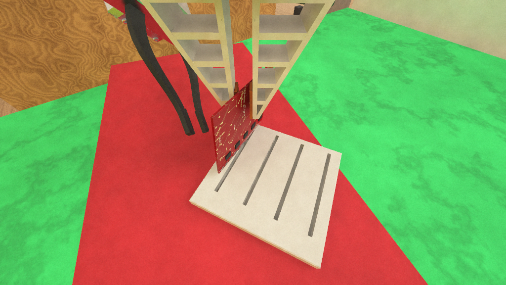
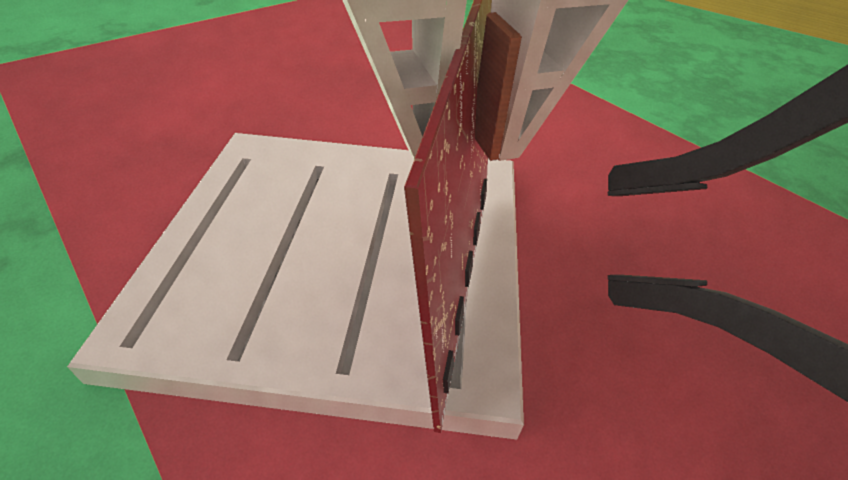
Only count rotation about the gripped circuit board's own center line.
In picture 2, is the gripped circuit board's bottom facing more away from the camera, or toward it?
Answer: Away
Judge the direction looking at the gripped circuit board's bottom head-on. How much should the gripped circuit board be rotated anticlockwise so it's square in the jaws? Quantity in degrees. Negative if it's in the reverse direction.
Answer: -30.2
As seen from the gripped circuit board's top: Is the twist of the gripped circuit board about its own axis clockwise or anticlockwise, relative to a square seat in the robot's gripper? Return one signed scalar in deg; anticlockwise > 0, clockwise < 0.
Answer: -30.2
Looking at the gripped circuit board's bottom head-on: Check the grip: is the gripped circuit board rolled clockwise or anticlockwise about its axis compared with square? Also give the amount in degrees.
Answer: Anticlockwise, 30.2 deg
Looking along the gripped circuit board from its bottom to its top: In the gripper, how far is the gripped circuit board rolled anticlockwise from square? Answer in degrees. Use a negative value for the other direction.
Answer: 30.2
